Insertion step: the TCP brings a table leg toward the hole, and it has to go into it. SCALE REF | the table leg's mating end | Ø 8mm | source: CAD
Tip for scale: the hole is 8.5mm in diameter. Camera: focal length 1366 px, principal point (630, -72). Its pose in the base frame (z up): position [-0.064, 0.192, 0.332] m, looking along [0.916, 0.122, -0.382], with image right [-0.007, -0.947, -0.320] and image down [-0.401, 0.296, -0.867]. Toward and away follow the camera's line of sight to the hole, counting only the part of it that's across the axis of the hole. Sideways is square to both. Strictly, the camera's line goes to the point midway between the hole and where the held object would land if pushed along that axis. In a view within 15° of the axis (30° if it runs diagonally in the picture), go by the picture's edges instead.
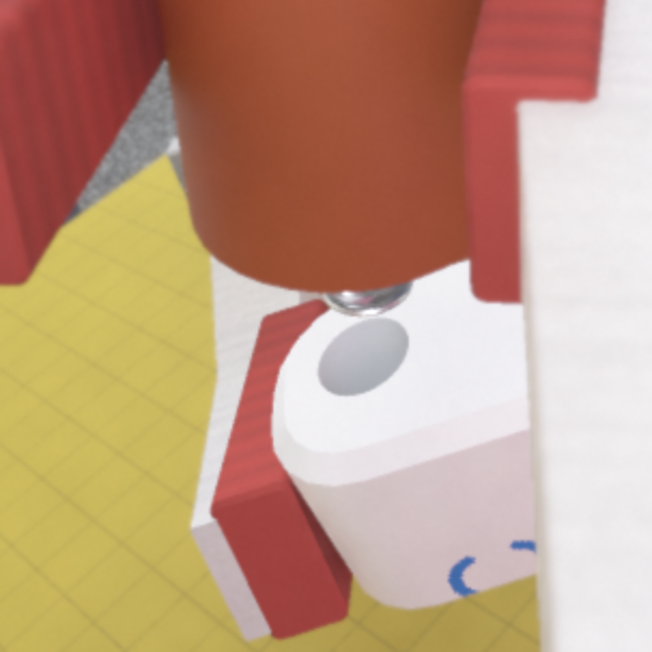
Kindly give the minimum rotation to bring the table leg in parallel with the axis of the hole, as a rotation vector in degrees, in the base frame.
[-16, -5, -3]

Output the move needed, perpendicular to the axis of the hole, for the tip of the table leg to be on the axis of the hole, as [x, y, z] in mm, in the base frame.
[0.1, 3.5, 0.2]

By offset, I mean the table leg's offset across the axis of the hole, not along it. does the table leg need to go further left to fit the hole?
yes

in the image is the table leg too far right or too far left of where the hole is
too far right

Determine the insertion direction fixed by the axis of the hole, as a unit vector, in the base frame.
[0.15, 0.06, -0.99]

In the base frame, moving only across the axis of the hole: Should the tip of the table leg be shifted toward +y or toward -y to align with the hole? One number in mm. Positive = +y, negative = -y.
3

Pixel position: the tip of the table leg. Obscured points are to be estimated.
(368, 286)

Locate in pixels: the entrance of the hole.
(363, 355)

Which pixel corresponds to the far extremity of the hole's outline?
(348, 327)

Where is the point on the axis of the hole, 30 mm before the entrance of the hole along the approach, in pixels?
(222, 102)

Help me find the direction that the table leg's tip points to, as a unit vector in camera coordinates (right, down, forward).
[-0.02, 0.89, 0.45]

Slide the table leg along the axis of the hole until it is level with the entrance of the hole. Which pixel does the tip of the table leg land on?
(400, 348)

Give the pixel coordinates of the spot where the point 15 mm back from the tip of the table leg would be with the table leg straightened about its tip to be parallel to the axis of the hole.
(300, 158)

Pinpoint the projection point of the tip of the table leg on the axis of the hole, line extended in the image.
(329, 295)
